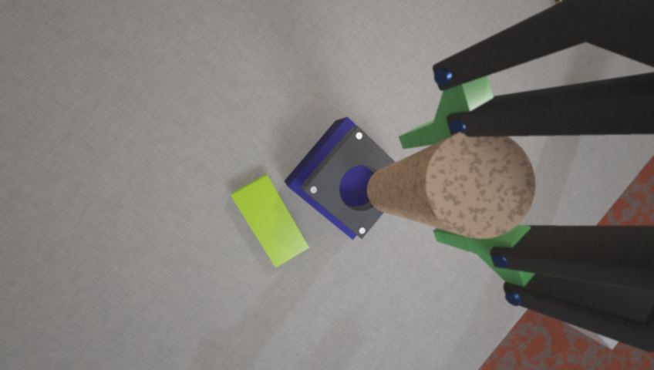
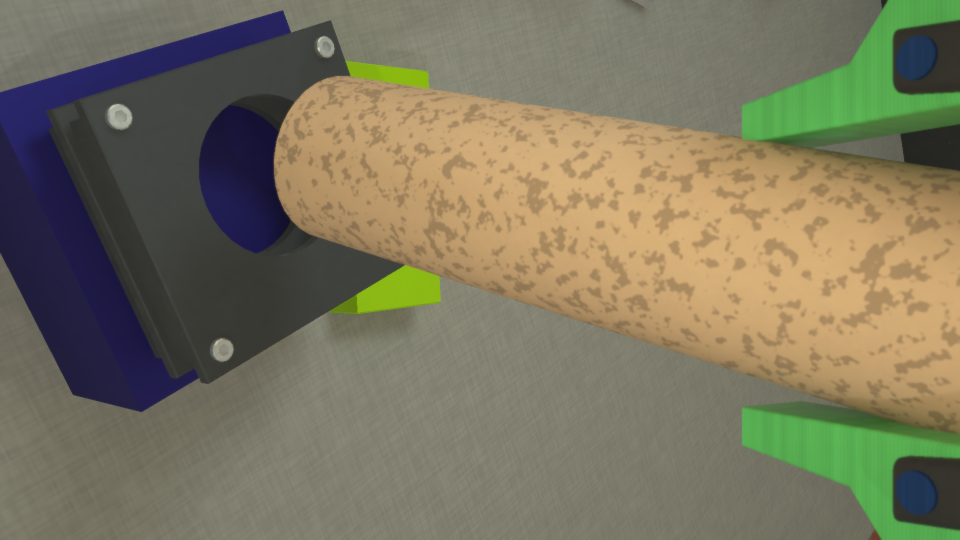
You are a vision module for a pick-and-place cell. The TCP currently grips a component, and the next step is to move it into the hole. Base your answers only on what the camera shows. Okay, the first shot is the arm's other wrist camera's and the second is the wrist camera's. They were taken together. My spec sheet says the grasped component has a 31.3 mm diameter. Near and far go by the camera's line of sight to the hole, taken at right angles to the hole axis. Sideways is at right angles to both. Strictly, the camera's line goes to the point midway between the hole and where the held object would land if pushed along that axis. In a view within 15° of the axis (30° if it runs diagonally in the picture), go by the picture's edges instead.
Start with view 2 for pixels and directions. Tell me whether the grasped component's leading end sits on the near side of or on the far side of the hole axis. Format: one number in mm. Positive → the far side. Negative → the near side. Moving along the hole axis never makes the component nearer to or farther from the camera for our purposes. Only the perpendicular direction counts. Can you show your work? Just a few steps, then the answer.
View 2: tip at [339, 158], hole at [274, 175]
View 1: tip at [389, 190], hole at [361, 188]
Let g be the gap along the axis, d the offset away from view 2's camera, and s the offset downward in view 2
s ≈ -1.4 mm
In view 2 it looks 12.6 mm out along the axis: 0.54 g + 0.84 d + 0.01 s = 12.6
In view 1 it looks 18.0 mm out along the axis: 0.36 g - 0.47 d - 0.81 s = 18.0
Solving: g = 36.1 mm, d = -8.2 mm
Final answer: -8.2
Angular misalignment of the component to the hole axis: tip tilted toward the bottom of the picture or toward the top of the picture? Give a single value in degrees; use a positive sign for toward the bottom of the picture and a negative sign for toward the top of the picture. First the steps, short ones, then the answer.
Tip at [339, 158]
50 mm back along its center line: [553, 209]
If it were straight, that would be at [536, 128]
The difference has a component of 84.2 px toward the bottom of the picture
At about 6.47 px/mm, that's 84.2 / 6.47 = 13.0 mm
Its rear end leans asin(13.0 / 50) = 15° that way, so its tip points toward the top of the picture
Final answer: -15
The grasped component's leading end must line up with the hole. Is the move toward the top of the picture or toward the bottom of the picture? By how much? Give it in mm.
Down, 1.4 mm
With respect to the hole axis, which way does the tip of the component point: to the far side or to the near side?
Near side
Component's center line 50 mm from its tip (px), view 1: [410, 188]
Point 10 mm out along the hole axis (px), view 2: [299, 172]
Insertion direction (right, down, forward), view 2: [-0.72, 0.00, 0.70]
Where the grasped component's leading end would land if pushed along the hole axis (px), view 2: [241, 173]
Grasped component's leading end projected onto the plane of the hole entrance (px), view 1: [370, 183]
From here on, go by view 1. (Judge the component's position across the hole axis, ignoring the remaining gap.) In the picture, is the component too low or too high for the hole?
It's too high in the picture.
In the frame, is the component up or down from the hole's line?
It's up from the line in the frame.
